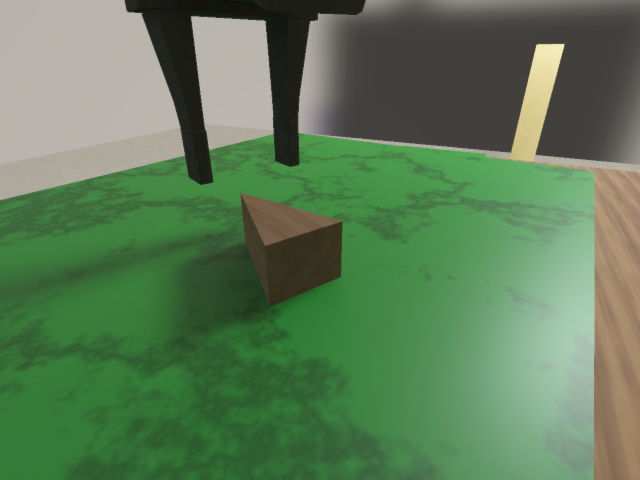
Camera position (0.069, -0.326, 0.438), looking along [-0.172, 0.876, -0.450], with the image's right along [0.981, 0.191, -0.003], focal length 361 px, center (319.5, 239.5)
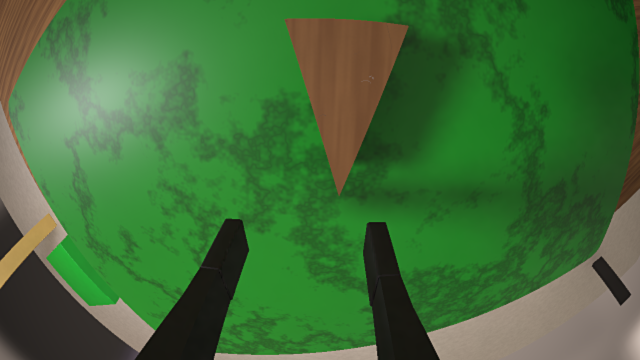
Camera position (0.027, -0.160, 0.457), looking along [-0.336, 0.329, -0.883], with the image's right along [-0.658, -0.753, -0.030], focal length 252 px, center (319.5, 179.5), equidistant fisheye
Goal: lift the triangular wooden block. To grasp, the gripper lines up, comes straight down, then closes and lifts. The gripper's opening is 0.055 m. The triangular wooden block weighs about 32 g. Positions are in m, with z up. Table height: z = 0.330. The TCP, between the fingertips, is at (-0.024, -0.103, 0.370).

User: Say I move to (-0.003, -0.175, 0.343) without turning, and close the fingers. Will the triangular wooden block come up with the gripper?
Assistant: No

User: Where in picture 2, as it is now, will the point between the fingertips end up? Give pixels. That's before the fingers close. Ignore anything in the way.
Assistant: (394, 87)
